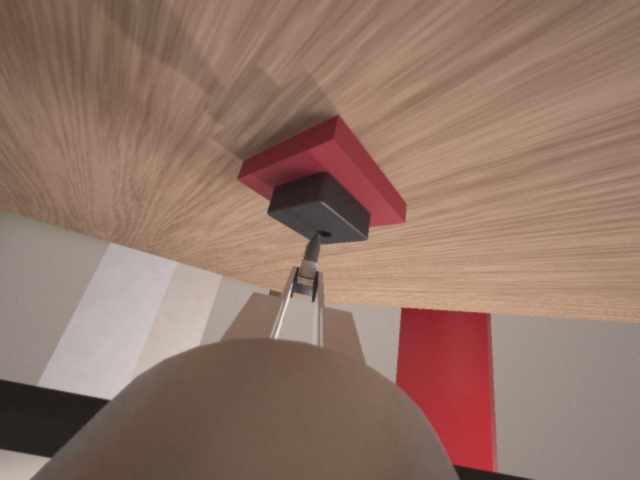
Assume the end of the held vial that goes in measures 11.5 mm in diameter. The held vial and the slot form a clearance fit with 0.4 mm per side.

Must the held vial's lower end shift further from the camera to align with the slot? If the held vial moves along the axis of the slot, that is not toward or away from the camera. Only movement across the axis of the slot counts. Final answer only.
Yes

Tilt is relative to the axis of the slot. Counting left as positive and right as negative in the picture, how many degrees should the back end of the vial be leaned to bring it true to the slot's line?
-2°

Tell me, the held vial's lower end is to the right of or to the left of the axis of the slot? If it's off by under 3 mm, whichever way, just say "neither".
Left

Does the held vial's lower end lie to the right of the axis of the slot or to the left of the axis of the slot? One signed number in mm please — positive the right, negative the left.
-5

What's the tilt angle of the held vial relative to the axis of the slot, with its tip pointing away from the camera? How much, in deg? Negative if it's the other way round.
-5

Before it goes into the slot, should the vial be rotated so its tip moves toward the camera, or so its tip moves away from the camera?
It should be rotated so its tip moves away from the camera.
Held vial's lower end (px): [316, 233]
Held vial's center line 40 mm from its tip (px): [304, 287]
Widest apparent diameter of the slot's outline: 16 px
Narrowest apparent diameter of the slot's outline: 6 px
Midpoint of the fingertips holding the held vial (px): [306, 276]
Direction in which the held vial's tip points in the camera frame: [0.22, -0.94, 0.26]
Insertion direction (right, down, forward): [0.19, -0.92, 0.34]
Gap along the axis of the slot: 3 mm
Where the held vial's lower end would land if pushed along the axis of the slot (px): [317, 230]
